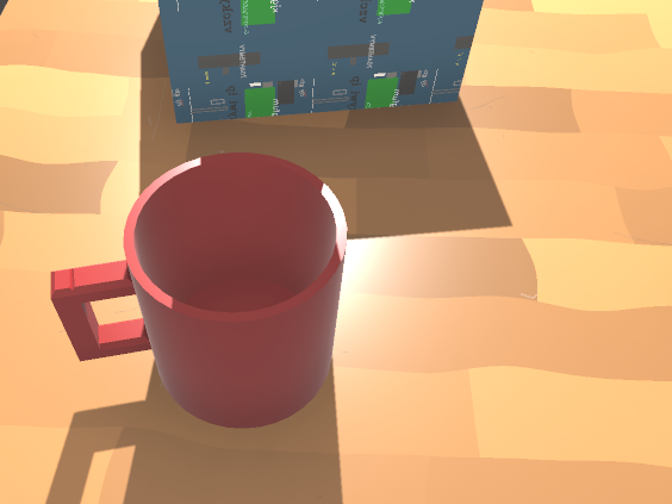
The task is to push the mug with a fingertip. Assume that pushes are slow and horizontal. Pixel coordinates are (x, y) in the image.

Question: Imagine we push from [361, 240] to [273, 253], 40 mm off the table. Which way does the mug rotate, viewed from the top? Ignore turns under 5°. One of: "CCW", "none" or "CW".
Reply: CCW
